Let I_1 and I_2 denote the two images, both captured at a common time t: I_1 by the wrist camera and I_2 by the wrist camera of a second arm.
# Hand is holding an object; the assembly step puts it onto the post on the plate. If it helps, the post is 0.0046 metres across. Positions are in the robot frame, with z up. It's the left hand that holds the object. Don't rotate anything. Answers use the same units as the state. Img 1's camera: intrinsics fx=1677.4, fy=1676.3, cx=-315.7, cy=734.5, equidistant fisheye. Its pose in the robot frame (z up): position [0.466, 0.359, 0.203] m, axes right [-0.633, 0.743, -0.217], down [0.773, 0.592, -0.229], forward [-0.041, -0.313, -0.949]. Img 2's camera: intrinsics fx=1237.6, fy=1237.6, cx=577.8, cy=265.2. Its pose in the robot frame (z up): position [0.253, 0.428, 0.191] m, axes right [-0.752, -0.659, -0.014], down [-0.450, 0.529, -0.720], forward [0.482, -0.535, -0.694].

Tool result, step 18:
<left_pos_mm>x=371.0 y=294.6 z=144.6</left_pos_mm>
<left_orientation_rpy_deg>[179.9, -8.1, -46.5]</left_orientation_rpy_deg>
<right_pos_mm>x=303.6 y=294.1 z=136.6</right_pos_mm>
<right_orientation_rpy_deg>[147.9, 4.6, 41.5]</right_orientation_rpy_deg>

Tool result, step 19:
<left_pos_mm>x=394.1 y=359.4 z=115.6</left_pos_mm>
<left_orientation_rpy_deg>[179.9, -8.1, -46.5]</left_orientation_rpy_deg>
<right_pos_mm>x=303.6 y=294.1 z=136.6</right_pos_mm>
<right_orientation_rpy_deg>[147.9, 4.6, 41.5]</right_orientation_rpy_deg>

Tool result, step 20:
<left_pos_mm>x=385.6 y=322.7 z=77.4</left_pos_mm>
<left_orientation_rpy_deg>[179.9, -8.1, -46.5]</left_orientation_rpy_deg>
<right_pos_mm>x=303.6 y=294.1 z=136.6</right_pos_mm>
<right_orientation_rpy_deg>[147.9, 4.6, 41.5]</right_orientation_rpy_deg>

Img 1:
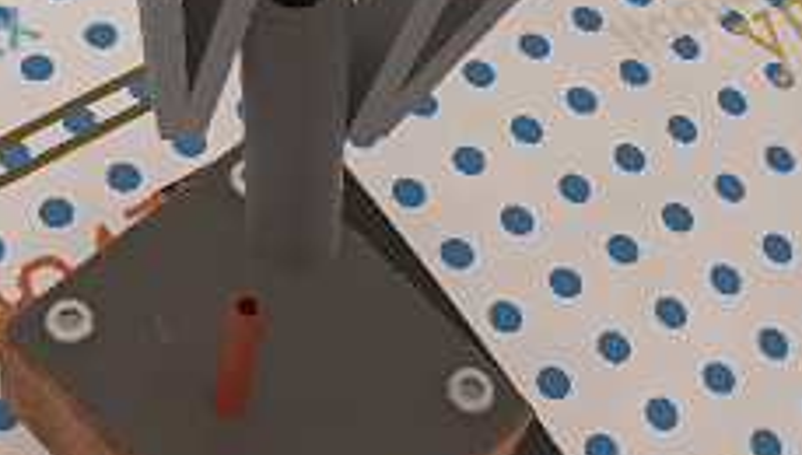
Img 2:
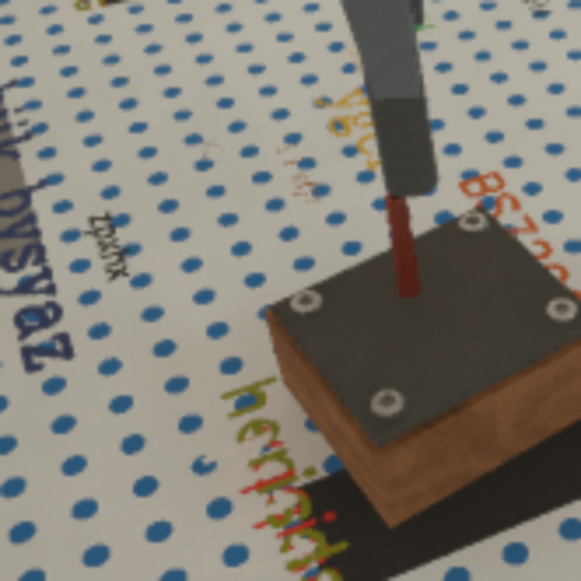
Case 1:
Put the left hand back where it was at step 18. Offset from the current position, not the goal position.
x=-14.6 y=-28.1 z=67.2

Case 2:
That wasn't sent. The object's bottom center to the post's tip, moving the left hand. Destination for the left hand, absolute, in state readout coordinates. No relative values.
x=391.8 y=321.9 z=70.5

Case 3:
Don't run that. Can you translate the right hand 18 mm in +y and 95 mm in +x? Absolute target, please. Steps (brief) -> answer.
Now at x=303.6 y=294.1 z=136.6
Move by x=95.0 y=18.0 z=0.0
x: 303.6 + 95.0 = 398.6
y: 294.1 + 18.0 = 312.1
z: 136.6 + 0.0 = 136.6
Final answer: x=398.6 y=312.1 z=136.6
